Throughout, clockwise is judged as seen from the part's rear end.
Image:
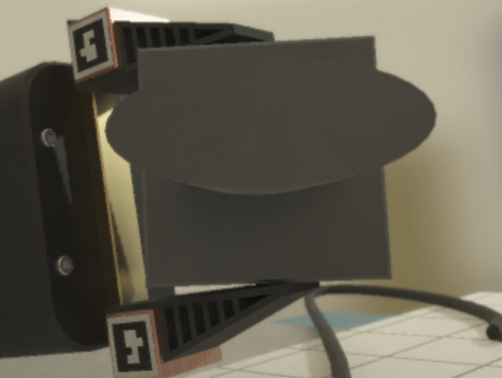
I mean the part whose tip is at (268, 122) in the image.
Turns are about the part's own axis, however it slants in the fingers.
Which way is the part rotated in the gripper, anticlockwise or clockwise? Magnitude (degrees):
7 deg anticlockwise
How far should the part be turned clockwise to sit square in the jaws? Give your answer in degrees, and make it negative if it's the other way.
7
